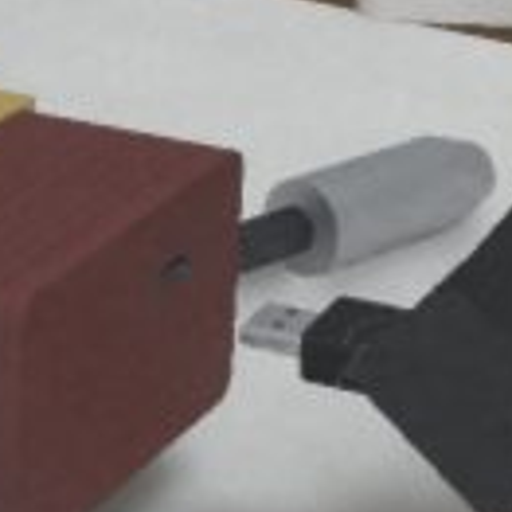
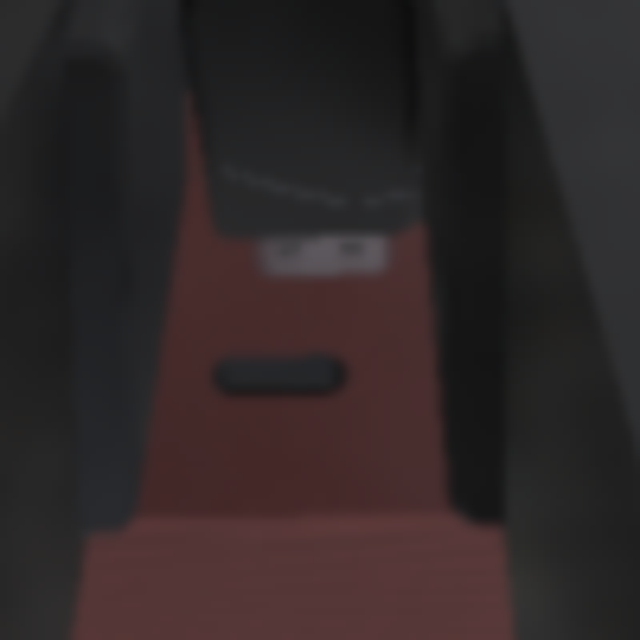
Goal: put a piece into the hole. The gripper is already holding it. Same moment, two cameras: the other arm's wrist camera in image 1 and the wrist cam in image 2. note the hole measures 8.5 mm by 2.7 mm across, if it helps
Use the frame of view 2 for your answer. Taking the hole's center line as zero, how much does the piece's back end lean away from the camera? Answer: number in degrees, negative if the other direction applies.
+1

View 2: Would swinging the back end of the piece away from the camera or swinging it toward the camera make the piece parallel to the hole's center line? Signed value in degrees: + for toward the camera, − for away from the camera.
+1

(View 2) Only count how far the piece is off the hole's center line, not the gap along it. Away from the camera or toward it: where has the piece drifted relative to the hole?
Away from it

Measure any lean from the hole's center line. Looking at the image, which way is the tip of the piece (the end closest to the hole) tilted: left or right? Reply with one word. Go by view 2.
right

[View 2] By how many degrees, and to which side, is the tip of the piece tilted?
2° to the right

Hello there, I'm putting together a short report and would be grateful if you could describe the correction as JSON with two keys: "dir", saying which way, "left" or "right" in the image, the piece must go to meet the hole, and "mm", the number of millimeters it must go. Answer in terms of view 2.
{"dir": "left", "mm": 2.9}

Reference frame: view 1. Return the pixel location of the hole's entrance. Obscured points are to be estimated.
(175, 271)

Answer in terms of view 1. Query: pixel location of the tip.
(253, 323)

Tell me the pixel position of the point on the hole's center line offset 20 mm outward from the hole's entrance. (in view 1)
(358, 310)

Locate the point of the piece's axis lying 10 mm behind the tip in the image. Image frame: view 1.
(347, 343)

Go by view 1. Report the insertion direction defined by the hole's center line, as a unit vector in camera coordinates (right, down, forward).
[-0.83, -0.19, 0.52]

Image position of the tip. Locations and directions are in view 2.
(323, 257)

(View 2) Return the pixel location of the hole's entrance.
(279, 374)

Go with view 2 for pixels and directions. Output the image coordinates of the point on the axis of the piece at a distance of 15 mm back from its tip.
(309, 123)

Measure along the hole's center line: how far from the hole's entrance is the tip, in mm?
10.0 mm

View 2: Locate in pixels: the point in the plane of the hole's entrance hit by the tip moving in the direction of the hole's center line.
(325, 335)

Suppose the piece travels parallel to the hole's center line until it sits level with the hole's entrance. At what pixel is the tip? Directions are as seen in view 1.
(162, 303)
